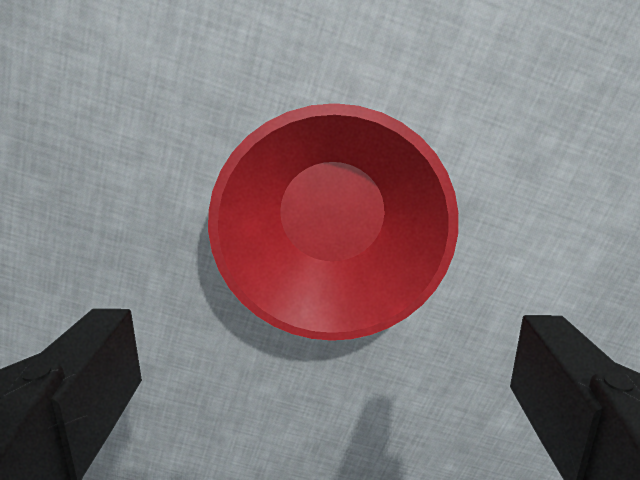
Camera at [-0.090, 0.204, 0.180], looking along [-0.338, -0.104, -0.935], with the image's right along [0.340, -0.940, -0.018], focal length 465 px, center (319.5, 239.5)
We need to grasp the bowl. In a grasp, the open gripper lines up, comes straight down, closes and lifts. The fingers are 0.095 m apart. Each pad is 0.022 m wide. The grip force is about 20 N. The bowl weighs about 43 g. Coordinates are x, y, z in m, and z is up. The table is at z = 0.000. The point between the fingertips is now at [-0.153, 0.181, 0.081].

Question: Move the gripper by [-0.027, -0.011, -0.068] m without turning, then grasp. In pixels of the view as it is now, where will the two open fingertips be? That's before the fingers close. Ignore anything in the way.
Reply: [212, 312] and [444, 316]

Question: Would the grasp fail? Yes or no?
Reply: Yes
